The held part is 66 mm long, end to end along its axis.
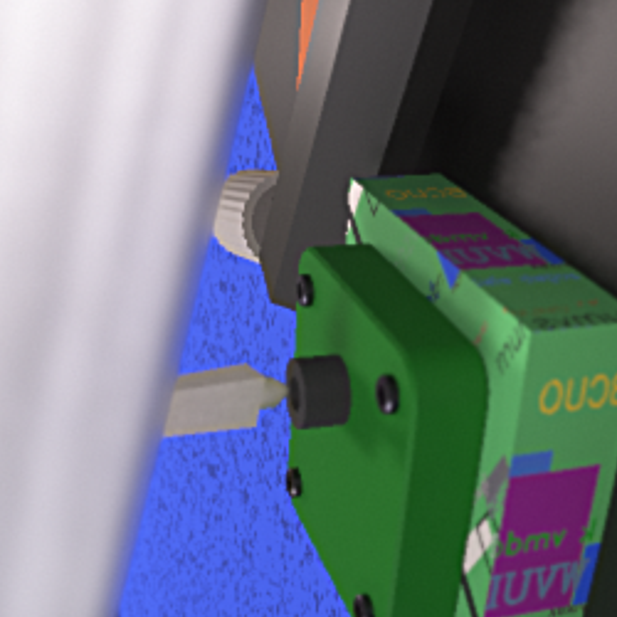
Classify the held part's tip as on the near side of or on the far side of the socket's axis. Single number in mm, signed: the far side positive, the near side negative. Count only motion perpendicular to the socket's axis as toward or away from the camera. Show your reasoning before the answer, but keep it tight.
Tip at (282, 390), socket at (294, 393)
Gap along the axis ≈ 1.8 mm
Pushed straight in, it lands at (296, 389)
Its miss has a component of 2.4 px to the near side
Scale that way ≈ 2.33 px/mm
Offset = 2.4 / 2.33 = 1.0 mm
So: -1.0
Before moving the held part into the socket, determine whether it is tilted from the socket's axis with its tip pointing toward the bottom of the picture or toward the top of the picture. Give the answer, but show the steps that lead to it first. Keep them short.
Tip at (282, 390)
10 mm back along its center line: (212, 400)
If it were straight, that would be at (199, 397)
The difference has a component of 3.8 px toward the bottom of the picture
At about 8.76 px/mm, that's 3.8 / 8.76 = 0.4 mm
Its back end leans asin(0.4 / 10) = 2° that way, so its tip points toward the top of the picture
So: up
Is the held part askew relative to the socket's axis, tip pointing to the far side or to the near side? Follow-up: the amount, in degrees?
23° to the far side
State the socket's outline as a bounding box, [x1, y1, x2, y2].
[289, 375, 300, 411]
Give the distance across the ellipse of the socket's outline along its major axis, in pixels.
36
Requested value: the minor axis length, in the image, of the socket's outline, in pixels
10
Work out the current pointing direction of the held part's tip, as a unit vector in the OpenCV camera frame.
[0.85, -0.06, 0.53]
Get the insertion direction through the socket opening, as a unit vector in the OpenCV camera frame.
[0.98, -0.07, 0.16]
